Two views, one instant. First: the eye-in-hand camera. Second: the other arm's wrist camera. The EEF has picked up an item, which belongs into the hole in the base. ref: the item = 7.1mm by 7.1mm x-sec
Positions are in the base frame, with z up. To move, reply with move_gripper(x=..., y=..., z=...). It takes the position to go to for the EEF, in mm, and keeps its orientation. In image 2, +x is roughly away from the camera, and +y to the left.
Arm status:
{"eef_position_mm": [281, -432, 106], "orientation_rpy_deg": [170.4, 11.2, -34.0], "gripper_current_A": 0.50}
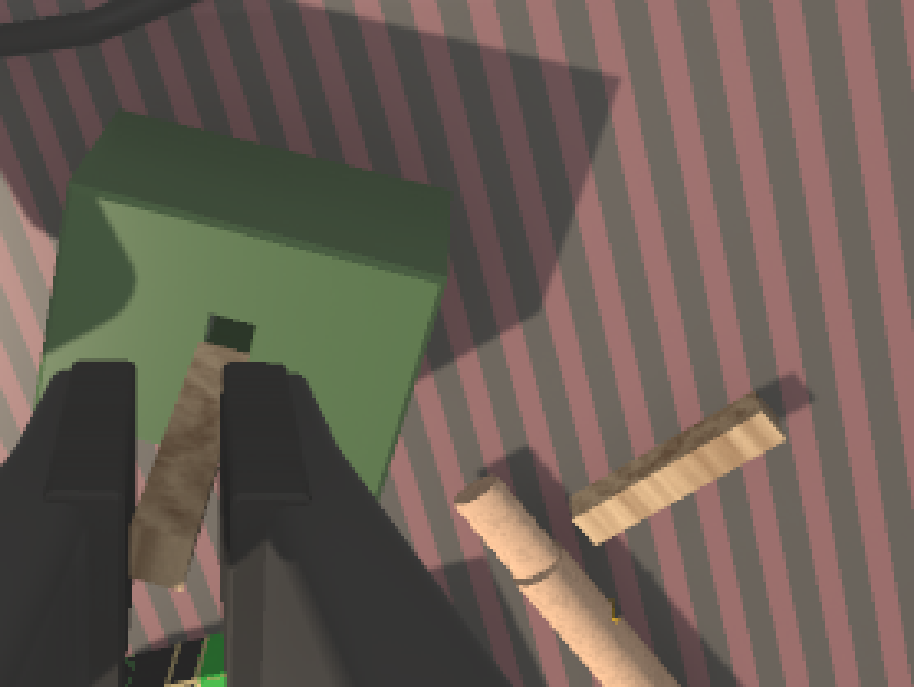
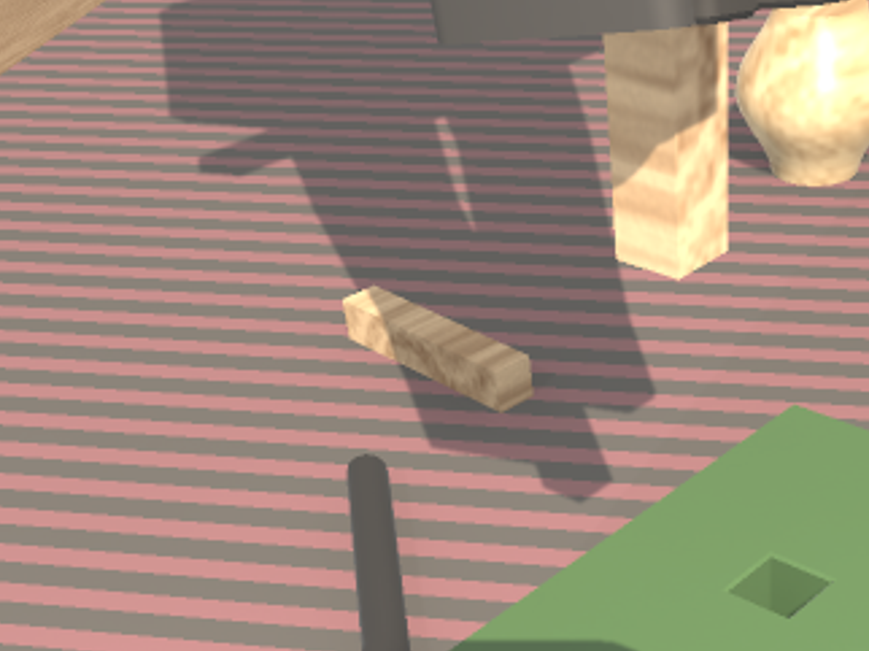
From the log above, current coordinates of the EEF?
[281, -432, 106]
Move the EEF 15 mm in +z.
move_gripper(x=281, y=-432, z=121)
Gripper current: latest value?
0.50 A
